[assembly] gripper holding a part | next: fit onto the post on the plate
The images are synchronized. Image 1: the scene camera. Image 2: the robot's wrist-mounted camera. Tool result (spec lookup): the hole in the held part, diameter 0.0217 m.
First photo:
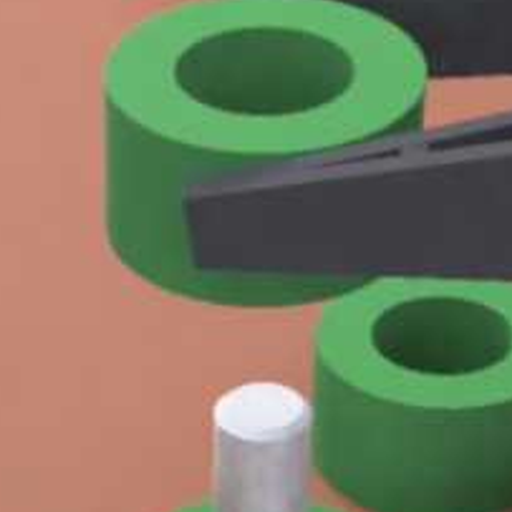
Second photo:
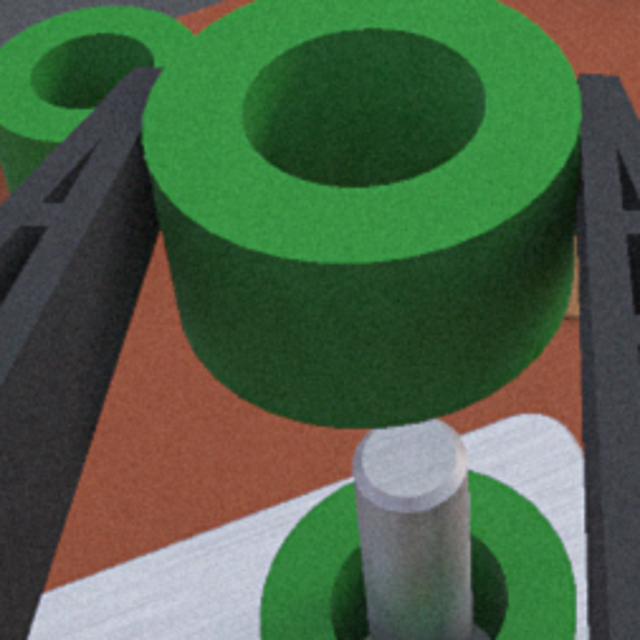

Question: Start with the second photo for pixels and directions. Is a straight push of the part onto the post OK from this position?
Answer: Yes. It's lined up and straight, so push it straight on.
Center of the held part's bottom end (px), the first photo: (260,224)
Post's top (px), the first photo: (263,405)
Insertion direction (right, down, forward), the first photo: [0.04, 0.74, 0.67]
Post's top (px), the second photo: (409,455)
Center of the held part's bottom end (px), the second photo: (377,268)
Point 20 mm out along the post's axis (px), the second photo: (401,335)
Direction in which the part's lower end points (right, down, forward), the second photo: [-0.02, 0.79, 0.61]
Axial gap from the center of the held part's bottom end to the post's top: 28.6 mm
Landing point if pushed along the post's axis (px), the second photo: (391,447)
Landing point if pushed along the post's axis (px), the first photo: (254,414)
